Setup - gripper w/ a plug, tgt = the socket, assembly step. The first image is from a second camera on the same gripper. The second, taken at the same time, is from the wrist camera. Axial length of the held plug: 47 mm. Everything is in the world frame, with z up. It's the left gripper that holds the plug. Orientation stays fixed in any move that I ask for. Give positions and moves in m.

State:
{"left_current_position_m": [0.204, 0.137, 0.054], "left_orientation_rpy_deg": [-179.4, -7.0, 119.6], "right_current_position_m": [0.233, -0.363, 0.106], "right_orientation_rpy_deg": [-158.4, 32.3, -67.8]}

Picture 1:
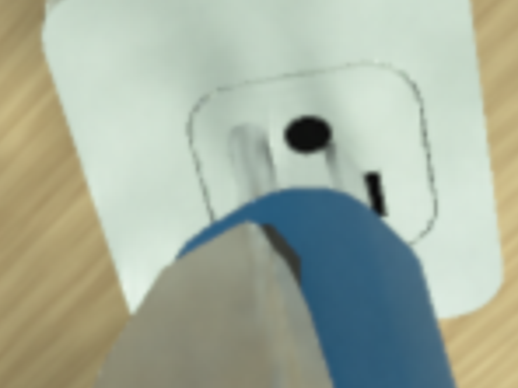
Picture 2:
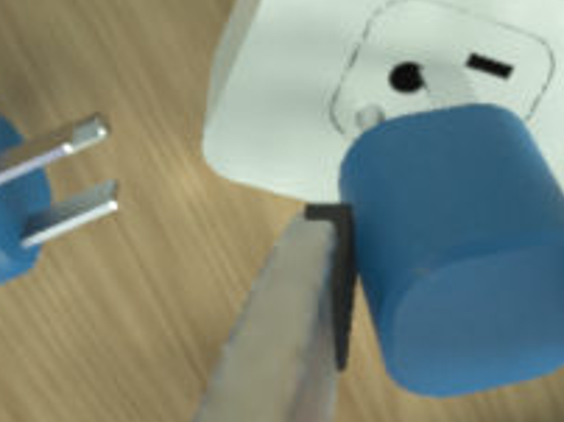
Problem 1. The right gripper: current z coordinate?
0.106
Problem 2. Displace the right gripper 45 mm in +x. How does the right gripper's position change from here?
[0.045, 0.000, 0.000]
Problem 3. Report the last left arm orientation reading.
[-179.4, -7.0, 119.6]
